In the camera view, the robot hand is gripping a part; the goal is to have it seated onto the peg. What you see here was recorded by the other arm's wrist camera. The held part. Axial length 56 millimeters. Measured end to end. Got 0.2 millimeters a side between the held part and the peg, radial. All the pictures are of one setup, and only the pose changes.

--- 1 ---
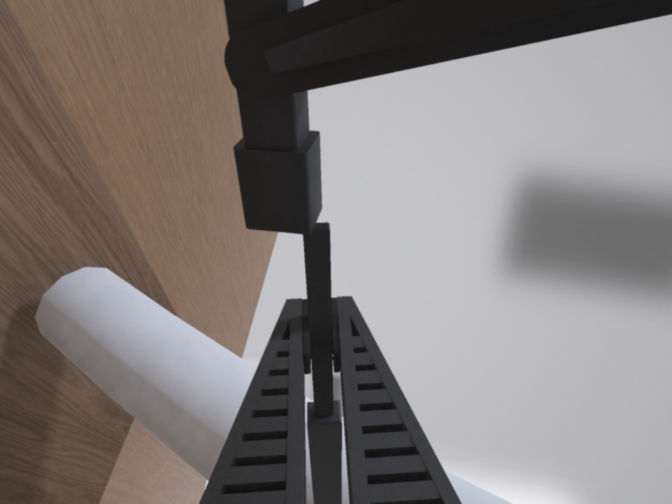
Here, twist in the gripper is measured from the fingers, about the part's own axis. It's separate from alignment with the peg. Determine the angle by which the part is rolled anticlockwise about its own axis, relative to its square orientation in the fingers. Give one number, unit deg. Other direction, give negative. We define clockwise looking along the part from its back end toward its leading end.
14

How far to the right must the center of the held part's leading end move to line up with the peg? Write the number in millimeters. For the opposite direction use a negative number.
6

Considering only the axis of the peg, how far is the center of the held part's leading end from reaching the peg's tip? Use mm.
0 mm

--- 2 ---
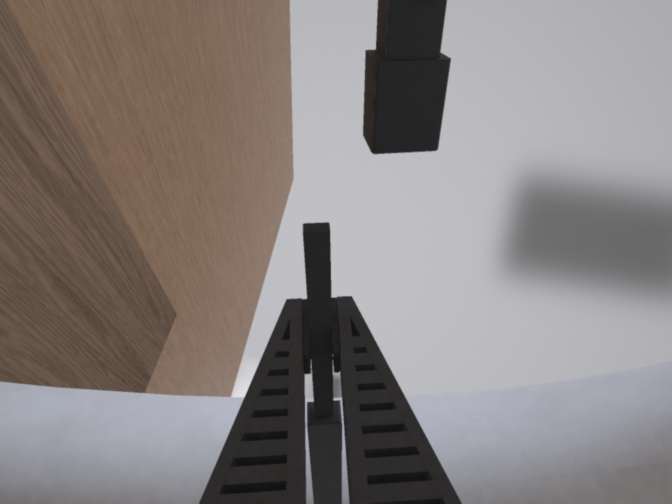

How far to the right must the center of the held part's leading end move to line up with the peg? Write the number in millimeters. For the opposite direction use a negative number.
-16

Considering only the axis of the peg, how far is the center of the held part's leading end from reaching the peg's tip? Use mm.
13 mm

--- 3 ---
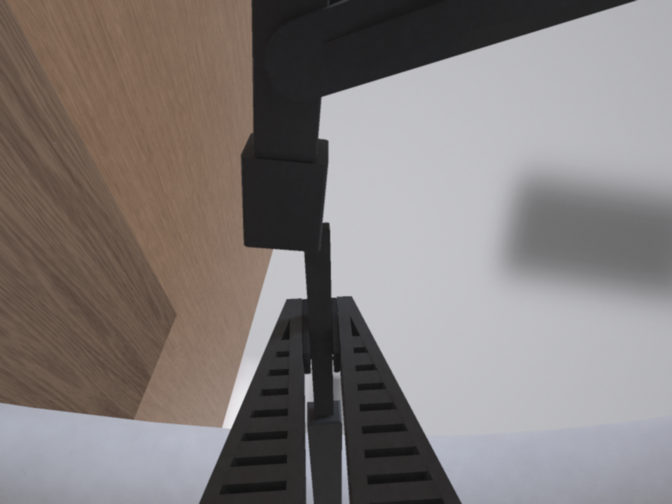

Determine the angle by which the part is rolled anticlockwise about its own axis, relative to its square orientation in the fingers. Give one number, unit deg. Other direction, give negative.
-3

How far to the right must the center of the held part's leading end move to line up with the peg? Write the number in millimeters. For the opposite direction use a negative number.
6

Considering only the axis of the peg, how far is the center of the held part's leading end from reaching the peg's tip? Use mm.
2 mm
